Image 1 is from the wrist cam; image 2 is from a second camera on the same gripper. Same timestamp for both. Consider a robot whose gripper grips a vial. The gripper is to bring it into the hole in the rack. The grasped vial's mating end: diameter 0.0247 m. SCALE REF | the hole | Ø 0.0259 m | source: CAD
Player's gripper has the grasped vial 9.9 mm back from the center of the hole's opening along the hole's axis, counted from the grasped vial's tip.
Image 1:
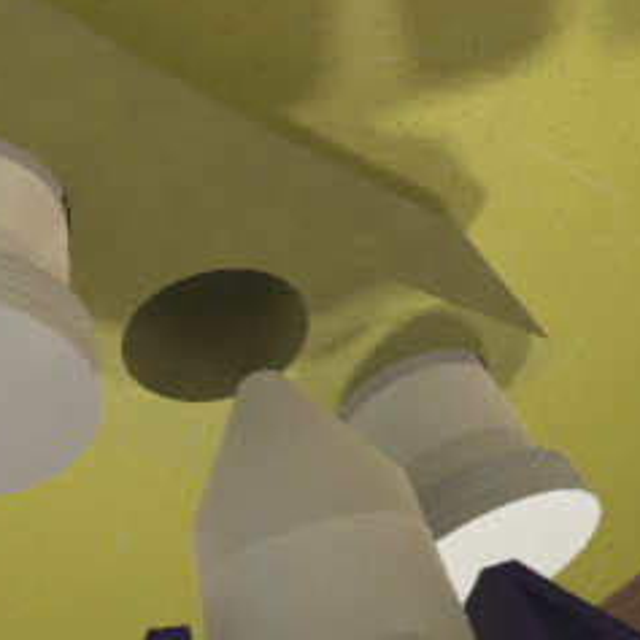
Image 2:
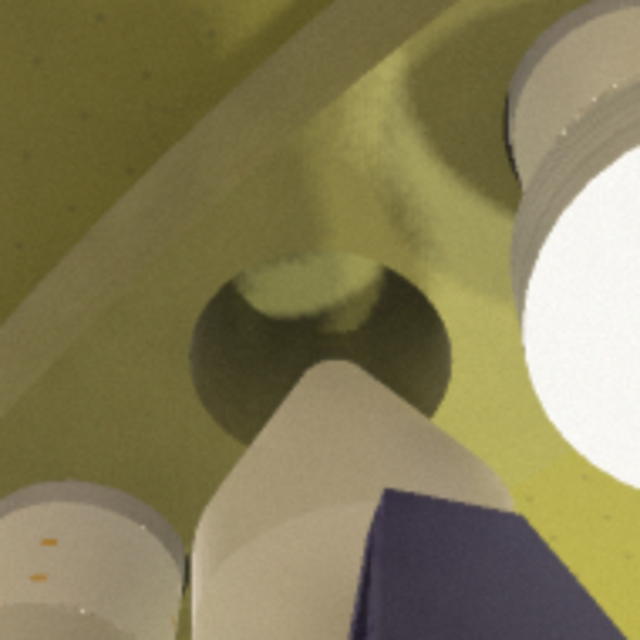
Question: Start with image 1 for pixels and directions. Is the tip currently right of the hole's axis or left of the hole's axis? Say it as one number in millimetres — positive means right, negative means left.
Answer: 3.9

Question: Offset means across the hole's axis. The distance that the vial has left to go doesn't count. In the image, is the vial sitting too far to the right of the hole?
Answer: Yes

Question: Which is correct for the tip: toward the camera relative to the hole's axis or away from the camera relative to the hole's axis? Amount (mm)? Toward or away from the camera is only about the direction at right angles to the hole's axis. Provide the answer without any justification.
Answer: away, 1.9 mm

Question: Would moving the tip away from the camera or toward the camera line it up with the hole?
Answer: toward

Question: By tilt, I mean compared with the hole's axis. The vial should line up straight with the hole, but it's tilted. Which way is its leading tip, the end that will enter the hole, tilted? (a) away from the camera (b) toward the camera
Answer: b

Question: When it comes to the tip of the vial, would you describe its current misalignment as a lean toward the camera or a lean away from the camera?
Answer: Toward

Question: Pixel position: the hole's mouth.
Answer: (216, 339)

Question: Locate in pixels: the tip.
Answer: (261, 385)

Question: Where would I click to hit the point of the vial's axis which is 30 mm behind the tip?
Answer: (315, 569)

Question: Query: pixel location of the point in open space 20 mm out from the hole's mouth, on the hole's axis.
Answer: (243, 437)

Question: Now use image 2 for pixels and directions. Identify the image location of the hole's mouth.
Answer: (320, 365)

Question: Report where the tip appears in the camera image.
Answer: (334, 387)

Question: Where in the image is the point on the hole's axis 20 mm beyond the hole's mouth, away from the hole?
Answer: (312, 492)

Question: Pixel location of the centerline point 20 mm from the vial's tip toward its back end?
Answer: (355, 535)

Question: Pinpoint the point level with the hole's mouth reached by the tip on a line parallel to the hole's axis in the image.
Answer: (336, 331)

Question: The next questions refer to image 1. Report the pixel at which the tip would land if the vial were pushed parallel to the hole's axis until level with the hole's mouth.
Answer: (246, 340)

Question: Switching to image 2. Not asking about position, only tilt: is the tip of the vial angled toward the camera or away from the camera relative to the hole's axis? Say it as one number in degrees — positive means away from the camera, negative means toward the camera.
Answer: 0
